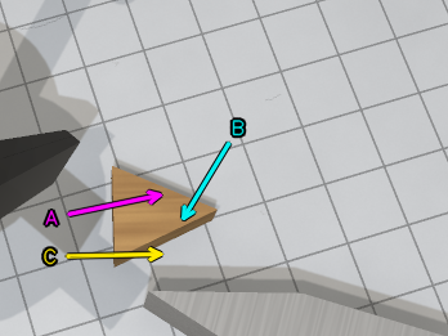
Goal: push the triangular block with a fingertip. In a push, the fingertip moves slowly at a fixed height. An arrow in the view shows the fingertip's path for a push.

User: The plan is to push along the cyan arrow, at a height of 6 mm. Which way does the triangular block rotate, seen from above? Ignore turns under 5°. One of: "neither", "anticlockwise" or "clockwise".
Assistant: clockwise
